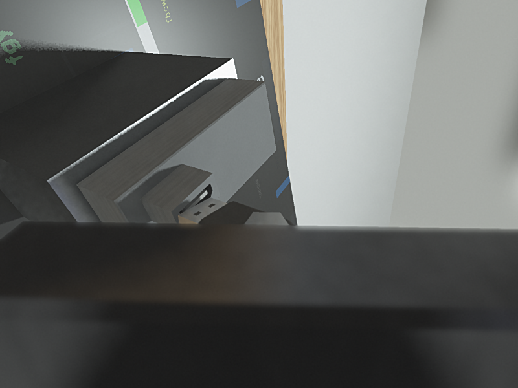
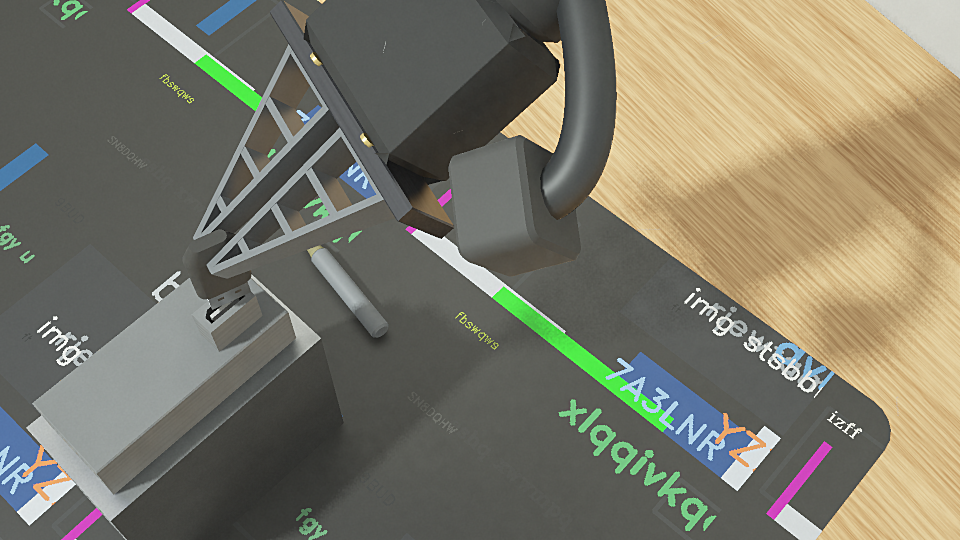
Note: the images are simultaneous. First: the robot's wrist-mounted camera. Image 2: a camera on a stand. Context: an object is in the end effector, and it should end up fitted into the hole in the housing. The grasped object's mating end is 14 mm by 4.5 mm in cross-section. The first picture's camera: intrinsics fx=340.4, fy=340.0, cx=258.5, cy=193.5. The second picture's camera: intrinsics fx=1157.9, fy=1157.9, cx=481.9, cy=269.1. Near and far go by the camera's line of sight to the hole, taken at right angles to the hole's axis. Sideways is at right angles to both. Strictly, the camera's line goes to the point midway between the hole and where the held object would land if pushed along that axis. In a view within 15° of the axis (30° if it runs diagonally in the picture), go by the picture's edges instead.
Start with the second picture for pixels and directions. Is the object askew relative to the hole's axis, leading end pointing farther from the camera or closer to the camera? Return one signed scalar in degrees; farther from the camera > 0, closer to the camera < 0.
0.0

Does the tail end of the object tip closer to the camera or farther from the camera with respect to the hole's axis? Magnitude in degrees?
0.0 deg

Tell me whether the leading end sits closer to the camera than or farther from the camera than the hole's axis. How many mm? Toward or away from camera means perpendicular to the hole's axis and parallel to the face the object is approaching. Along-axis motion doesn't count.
farther, 2 mm

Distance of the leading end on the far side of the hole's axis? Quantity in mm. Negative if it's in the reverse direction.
2

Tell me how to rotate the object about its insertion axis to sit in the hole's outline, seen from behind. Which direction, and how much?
Counterclockwise, 17.3 degrees

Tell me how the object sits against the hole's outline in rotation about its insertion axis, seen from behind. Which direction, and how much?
Clockwise, 17.3 degrees

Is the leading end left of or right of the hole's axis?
right

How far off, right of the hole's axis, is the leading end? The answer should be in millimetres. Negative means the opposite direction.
3

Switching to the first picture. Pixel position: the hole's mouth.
[197, 203]

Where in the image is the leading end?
[195, 211]

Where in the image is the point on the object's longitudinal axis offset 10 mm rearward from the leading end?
[219, 221]

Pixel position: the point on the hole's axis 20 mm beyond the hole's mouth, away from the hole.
[248, 222]

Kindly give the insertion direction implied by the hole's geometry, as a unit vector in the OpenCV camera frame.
[-0.82, -0.26, 0.51]

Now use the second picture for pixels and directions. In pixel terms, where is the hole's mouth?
[223, 305]

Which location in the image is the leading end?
[229, 296]

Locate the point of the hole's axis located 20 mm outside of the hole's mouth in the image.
[211, 275]

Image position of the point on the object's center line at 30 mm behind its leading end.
[211, 249]

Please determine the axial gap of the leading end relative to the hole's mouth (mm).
2 mm

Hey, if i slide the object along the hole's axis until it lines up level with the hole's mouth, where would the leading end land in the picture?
[230, 298]

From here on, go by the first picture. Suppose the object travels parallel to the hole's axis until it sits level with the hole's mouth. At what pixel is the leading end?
[191, 210]

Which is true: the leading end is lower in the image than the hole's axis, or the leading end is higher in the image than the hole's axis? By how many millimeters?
lower, 3 mm
